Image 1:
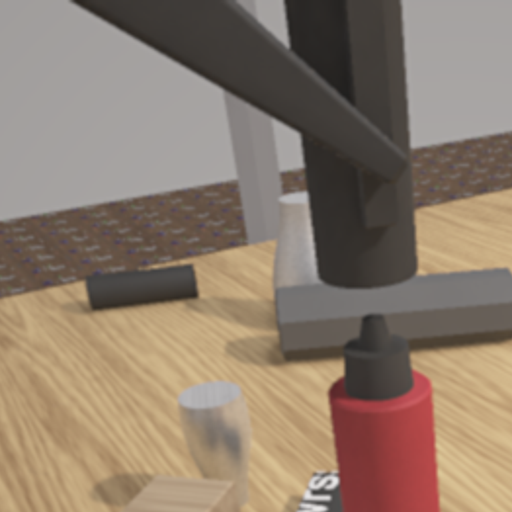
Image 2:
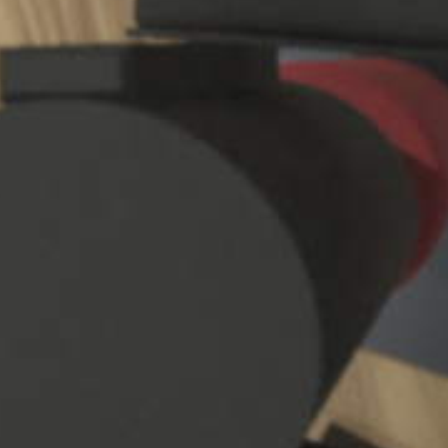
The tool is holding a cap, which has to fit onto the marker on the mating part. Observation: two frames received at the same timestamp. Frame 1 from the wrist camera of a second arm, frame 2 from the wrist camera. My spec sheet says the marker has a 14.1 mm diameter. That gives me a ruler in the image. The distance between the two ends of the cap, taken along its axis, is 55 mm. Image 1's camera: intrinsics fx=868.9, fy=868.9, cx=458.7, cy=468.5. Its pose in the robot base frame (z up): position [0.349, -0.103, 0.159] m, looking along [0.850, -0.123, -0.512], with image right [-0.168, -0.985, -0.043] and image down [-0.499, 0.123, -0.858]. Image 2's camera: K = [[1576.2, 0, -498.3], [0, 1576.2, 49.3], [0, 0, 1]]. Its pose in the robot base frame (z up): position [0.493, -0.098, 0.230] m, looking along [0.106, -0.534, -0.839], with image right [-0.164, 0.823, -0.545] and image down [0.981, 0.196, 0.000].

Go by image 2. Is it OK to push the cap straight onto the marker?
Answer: Yes. It's lined up and straight, so slide it straight on.
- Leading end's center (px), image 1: [368, 273]
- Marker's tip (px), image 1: [372, 317]
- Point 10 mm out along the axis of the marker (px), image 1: [367, 266]
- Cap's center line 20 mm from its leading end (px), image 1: [357, 161]
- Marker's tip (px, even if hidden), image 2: [277, 202]
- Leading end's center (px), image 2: [263, 210]
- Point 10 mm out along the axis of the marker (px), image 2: [258, 214]
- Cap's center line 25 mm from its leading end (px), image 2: [198, 248]
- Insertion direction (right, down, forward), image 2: [0.54, 0.00, 0.84]
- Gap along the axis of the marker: 9 mm
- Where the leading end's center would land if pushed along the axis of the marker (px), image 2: [279, 200]
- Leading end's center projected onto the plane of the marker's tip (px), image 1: [372, 317]
